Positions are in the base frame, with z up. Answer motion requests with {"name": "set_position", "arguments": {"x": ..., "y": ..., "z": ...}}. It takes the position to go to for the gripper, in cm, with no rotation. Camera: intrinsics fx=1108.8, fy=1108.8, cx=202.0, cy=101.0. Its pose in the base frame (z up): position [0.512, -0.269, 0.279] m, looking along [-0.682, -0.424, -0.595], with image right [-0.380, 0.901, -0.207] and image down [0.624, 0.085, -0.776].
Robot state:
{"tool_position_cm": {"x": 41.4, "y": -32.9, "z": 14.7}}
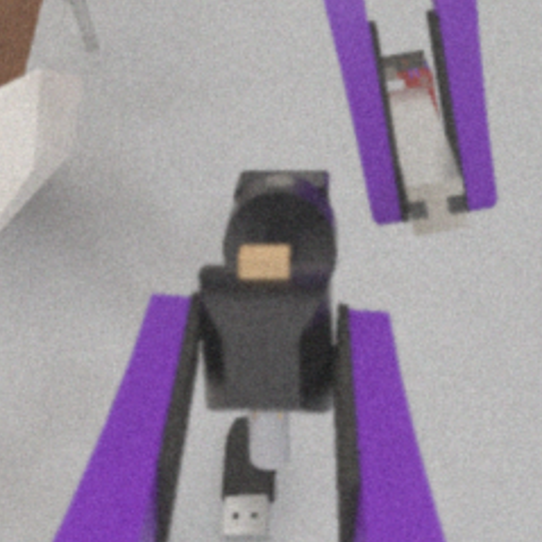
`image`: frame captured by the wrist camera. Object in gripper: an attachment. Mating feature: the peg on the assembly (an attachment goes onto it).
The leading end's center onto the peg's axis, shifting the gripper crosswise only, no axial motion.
{"name": "set_position", "arguments": {"x": 40.4, "y": -30.1, "z": 14.3}}
